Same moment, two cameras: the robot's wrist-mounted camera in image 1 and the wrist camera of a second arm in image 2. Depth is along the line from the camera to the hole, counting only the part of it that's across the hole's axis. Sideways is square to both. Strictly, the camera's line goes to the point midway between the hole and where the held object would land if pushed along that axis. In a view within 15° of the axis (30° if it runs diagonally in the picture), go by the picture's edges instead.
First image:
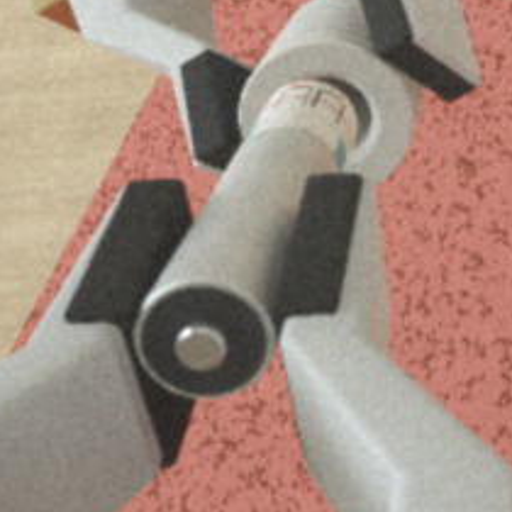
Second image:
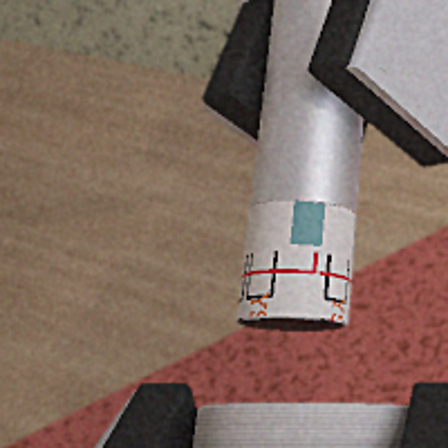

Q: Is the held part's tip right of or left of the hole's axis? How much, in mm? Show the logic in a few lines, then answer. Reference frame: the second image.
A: Tip at (292, 325), hole at (312, 407)
Gap along the axis ≈ 10.3 mm
Pushed straight in, it lands at (284, 406)
Its miss has a component of 28.5 px left
Scale that way ≈ 7.88 px/mm
Offset = 28.5 / 7.88 = 3.6 mm
=> Left, 3.6 mm
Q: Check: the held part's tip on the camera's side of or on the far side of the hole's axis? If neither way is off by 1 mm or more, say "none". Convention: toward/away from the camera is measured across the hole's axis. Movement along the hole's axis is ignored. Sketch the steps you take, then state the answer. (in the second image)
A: The second image: tip at (292, 325), hole at (312, 407)
The first image: tip at (310, 122), hole at (326, 121)
Let g be the gap along the axis, d the offset away from the second image's camera, and s the offset to the right in the second image
s ≈ -3.6 mm
In the second image it looks 10.5 mm out along the axis: 1.0 g - 0.04 d = 10.5
In the first image it looks -2.1 mm across the axis (right is positive): 0.95 d - 0.31 s = -2.1
Solving: g = 10.4 mm, d = -3.4 mm
=> Camera's side
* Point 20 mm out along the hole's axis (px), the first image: (297, 184)
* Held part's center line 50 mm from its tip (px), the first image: (203, 342)
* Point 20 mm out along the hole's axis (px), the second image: (326, 260)
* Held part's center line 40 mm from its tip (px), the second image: (319, 54)
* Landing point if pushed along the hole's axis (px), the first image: (324, 94)
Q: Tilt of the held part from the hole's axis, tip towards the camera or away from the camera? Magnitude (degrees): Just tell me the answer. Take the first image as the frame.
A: 0°
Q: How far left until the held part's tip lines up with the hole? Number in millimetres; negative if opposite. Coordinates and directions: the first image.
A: -2.1
